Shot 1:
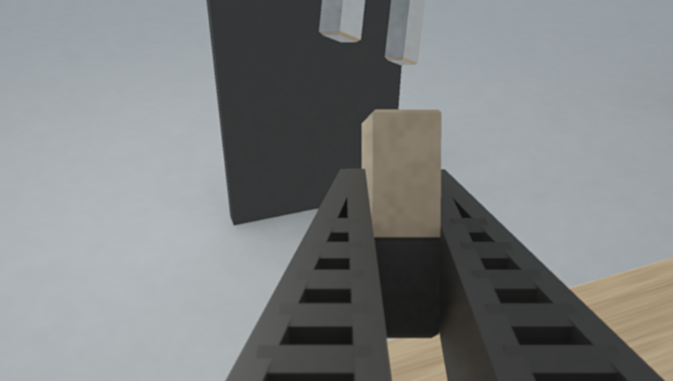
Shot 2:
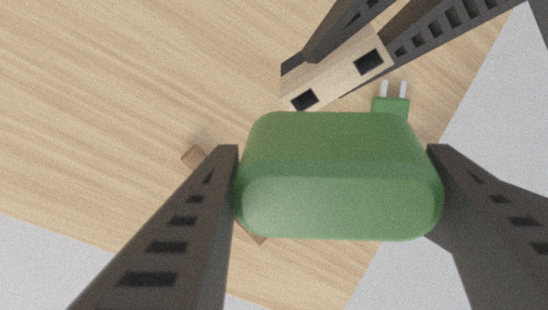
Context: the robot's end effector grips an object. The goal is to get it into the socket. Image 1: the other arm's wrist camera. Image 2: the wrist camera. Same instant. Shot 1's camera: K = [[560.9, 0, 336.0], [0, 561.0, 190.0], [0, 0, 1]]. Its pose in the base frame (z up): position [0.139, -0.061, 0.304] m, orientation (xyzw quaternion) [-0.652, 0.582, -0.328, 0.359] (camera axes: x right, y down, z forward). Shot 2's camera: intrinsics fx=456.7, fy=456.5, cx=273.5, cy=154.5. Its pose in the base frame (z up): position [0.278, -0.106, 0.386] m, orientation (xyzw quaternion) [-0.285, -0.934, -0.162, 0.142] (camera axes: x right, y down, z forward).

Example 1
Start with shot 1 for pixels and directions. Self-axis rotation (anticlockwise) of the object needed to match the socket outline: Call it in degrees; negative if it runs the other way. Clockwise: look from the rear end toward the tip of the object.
33.7

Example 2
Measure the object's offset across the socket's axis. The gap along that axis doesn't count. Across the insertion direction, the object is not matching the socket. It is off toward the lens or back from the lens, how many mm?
Back from the lens, 5.6 mm.

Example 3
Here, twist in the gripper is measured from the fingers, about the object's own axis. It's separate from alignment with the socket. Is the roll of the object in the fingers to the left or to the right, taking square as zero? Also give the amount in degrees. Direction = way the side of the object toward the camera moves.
Left, 0.1°

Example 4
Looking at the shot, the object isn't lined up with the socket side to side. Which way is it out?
Left

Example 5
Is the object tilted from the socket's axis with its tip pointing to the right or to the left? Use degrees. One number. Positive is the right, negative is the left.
-6.1

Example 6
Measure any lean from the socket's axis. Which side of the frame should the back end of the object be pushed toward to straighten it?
Left
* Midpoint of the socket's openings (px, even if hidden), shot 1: (394, 116)
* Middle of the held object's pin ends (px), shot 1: (373, 51)
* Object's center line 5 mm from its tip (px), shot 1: (376, 23)
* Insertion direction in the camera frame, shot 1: [0.00, 1.00, 0.07]
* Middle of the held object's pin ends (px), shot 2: (327, 117)
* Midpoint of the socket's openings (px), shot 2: (335, 82)
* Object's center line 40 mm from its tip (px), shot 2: (334, 186)
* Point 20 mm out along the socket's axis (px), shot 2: (343, 110)
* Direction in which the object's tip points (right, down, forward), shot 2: [0.07, -0.43, 0.90]
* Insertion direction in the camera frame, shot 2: [0.02, -0.51, 0.86]
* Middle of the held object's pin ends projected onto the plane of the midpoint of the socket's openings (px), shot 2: (324, 100)
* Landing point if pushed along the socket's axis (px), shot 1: (373, 118)
